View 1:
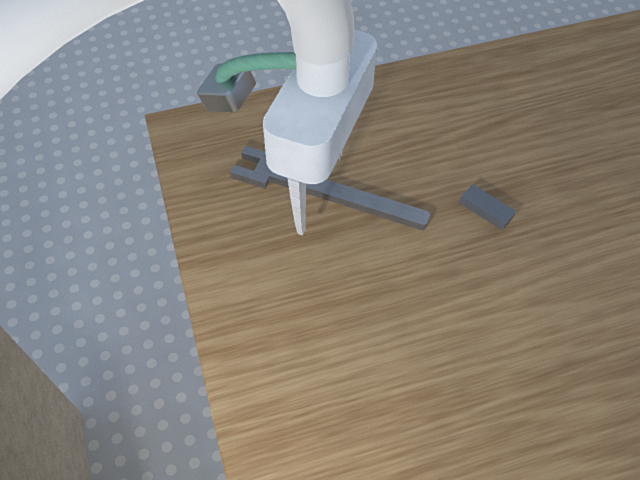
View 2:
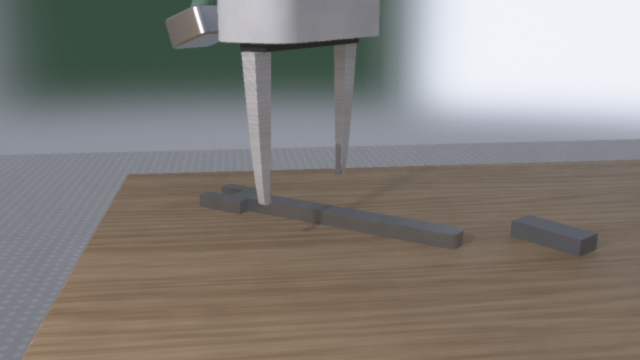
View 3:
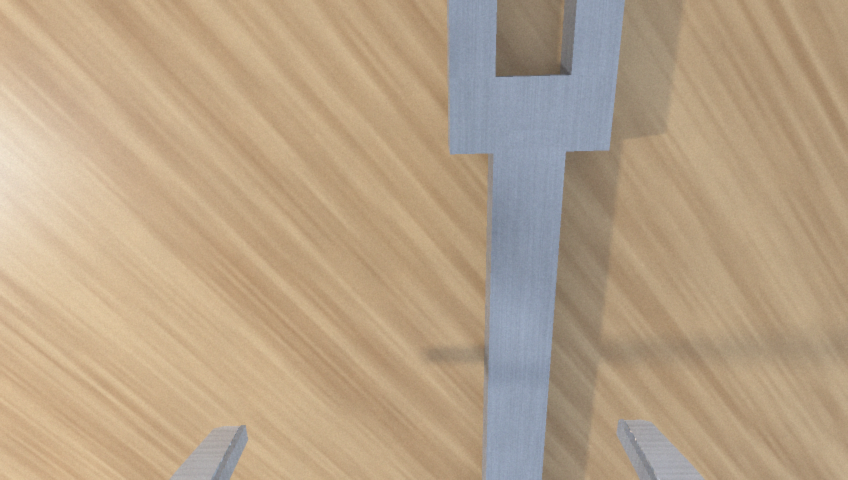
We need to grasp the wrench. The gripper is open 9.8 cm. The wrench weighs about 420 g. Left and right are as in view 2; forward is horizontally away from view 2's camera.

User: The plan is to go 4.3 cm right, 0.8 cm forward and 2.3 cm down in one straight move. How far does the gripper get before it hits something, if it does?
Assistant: All the way
